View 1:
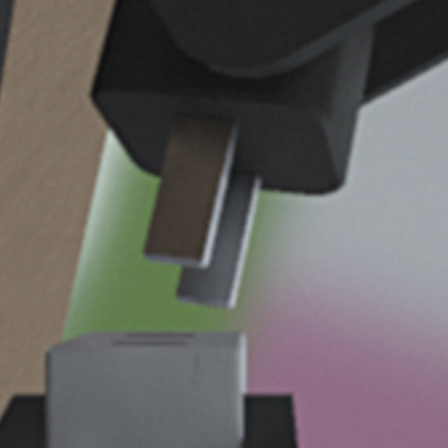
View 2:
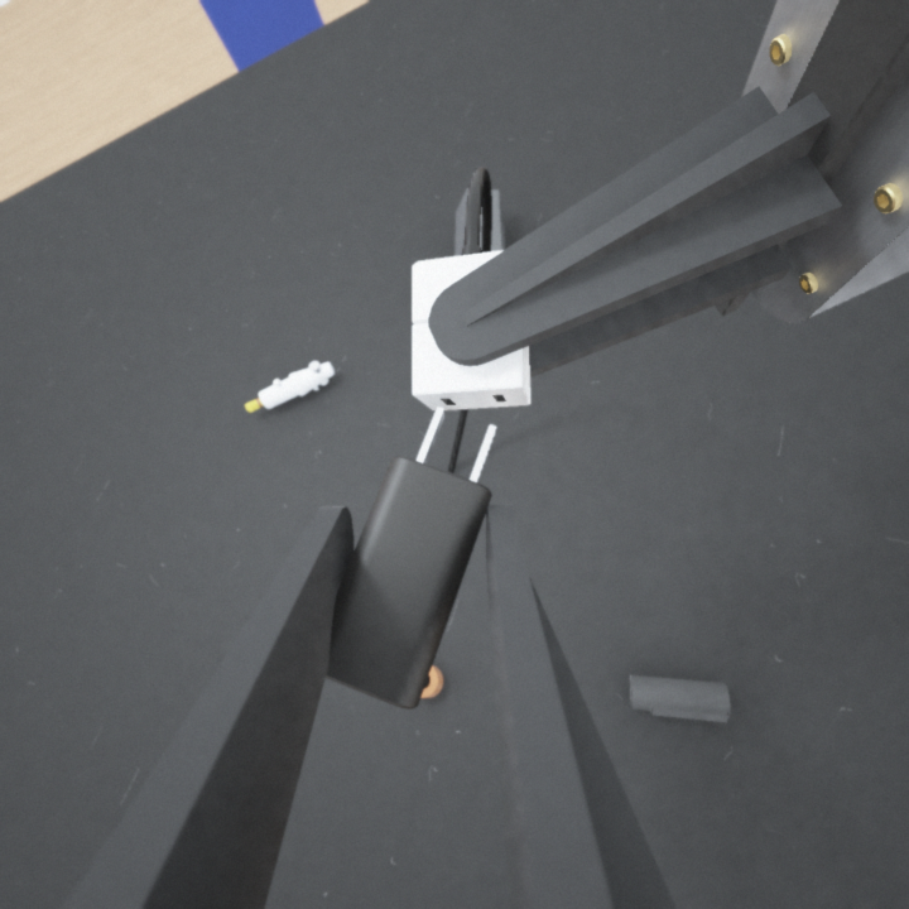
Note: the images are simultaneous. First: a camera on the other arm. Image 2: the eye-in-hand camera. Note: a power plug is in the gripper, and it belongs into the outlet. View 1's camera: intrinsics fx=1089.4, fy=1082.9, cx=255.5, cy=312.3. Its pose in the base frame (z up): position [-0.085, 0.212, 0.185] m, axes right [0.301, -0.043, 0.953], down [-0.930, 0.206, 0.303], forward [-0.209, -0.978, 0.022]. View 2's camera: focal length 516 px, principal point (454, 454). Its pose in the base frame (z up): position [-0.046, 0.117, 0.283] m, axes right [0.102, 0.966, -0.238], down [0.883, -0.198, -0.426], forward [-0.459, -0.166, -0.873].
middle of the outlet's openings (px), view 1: (155, 338)
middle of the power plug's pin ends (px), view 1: (189, 284)
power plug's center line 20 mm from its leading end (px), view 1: (228, 112)
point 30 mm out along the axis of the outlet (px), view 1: (154, 43)
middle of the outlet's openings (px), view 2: (473, 400)
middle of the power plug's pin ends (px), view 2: (466, 419)
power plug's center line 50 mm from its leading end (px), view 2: (387, 630)
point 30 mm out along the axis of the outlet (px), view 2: (475, 525)
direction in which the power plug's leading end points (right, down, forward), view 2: [0.34, -0.91, 0.24]
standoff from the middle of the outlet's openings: 5.5 mm
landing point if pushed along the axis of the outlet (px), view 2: (466, 397)
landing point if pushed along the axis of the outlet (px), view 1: (189, 337)

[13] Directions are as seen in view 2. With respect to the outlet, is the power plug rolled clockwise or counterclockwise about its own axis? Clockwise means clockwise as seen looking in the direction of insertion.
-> clockwise

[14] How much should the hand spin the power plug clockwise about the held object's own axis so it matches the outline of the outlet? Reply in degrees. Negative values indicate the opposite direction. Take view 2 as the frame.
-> -13

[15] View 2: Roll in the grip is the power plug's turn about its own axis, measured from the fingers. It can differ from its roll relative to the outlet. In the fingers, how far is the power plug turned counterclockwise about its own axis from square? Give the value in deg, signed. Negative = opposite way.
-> -1

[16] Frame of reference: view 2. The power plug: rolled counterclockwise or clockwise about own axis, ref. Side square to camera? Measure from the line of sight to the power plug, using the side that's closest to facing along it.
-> counterclockwise

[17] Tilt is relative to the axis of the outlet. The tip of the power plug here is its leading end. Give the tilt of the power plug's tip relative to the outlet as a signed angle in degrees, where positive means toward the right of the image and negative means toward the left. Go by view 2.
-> +20°

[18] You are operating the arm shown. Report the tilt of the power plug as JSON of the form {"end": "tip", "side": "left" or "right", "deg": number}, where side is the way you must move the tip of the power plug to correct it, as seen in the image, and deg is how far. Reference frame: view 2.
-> {"end": "tip", "side": "left", "deg": 20}

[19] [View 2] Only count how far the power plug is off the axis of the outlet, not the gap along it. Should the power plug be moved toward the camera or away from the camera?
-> away from the camera

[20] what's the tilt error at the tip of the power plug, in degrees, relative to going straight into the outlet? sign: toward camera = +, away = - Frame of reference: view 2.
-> -8°

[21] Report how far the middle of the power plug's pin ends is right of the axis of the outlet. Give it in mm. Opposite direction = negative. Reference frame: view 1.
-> 3.5
